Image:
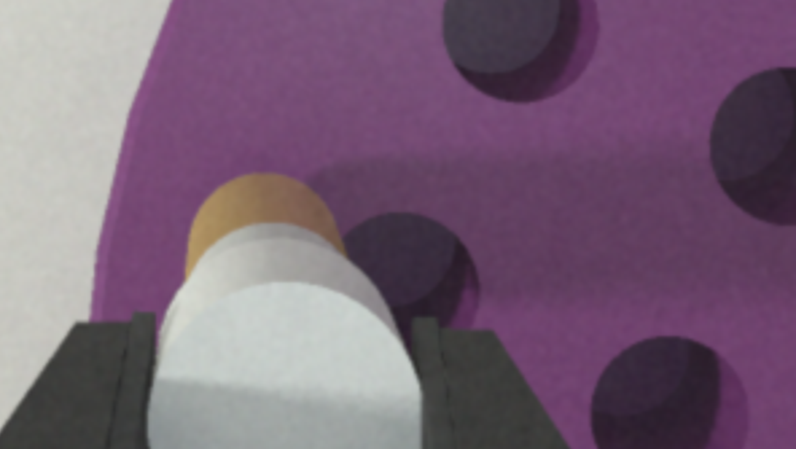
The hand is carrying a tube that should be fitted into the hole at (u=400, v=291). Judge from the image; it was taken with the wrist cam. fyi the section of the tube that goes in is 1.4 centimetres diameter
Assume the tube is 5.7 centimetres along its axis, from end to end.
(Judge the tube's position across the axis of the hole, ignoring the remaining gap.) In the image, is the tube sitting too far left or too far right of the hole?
Left
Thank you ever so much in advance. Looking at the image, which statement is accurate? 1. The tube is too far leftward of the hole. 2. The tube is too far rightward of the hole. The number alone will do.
1
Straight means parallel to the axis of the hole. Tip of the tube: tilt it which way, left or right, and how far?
2° to the right
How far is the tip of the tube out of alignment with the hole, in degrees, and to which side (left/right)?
2 degrees, left
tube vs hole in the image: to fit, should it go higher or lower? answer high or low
low
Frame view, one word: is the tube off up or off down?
up
